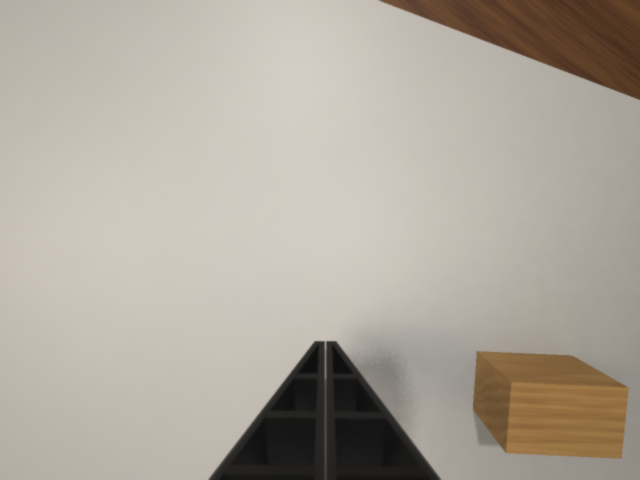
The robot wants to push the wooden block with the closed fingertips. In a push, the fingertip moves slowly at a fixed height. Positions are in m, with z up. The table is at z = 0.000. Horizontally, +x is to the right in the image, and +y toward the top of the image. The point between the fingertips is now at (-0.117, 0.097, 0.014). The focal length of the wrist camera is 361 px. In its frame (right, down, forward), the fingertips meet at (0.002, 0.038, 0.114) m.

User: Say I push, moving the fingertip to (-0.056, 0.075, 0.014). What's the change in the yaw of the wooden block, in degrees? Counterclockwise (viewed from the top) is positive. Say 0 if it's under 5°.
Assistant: 20
